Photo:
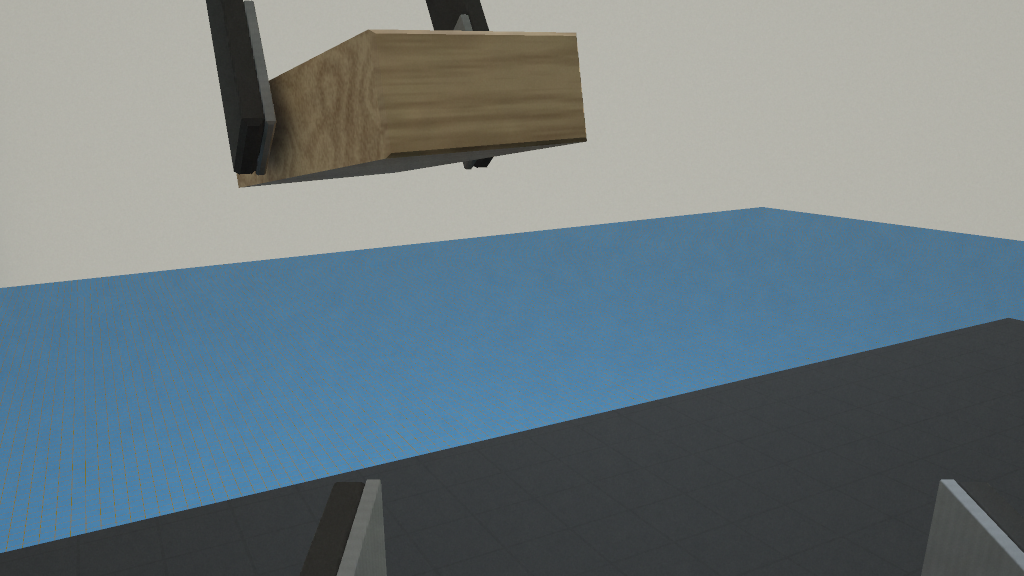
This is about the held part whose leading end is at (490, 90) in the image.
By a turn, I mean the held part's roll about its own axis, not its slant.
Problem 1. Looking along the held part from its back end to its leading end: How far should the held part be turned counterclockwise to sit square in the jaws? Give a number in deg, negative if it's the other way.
+4
